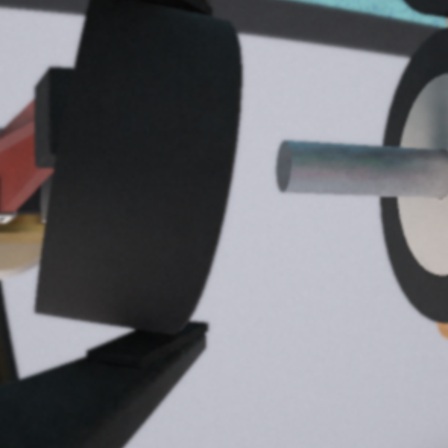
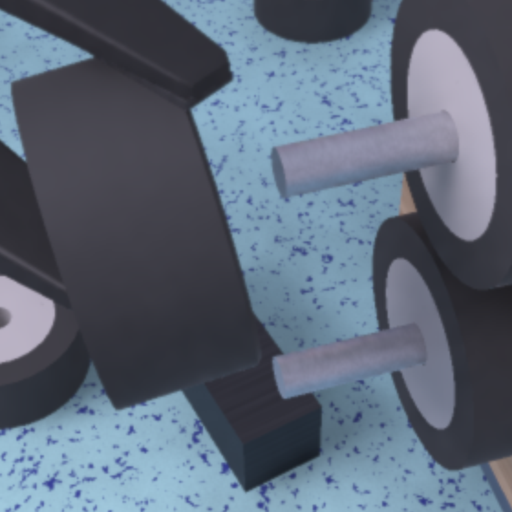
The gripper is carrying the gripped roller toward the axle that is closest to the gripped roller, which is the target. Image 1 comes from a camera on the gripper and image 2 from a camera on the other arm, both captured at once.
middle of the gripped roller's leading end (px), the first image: (198, 176)
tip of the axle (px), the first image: (283, 166)
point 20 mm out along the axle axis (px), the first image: (152, 159)
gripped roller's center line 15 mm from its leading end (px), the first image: (103, 159)
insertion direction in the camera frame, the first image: [0.98, 0.05, 0.20]
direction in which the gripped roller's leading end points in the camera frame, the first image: [0.96, 0.18, 0.20]
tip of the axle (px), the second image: (278, 172)
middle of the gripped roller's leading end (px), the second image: (209, 202)
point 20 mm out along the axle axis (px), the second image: (150, 200)
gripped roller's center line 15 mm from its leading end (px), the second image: (110, 233)
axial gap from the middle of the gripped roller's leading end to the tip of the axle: 12.1 mm
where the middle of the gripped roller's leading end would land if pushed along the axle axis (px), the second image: (289, 185)
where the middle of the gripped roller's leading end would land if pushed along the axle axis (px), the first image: (272, 180)
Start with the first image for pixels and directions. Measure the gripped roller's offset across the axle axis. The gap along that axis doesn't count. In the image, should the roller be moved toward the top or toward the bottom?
Top
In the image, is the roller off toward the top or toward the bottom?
Bottom
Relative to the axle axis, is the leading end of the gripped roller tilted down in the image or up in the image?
down
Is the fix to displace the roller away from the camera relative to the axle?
No
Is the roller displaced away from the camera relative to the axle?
Yes
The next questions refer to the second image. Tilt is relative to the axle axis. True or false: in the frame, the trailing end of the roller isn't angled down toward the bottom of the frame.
False
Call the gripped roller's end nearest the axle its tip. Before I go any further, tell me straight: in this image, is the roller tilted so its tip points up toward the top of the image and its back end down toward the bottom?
Yes
